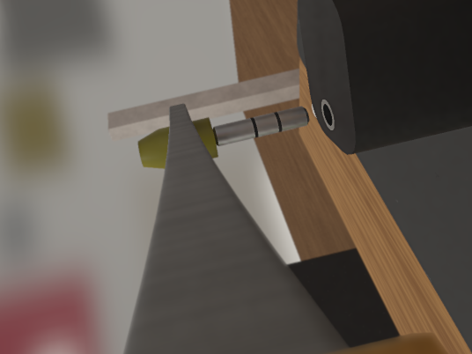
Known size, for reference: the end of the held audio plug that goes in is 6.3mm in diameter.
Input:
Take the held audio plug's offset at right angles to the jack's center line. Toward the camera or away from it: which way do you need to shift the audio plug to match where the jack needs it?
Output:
Toward

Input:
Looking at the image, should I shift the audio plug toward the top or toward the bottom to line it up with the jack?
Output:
Shift it toward the bottom of the image.

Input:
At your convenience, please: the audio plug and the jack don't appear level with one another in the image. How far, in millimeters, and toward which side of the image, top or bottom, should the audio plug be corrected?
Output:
Toward the bottom, 1.3 mm
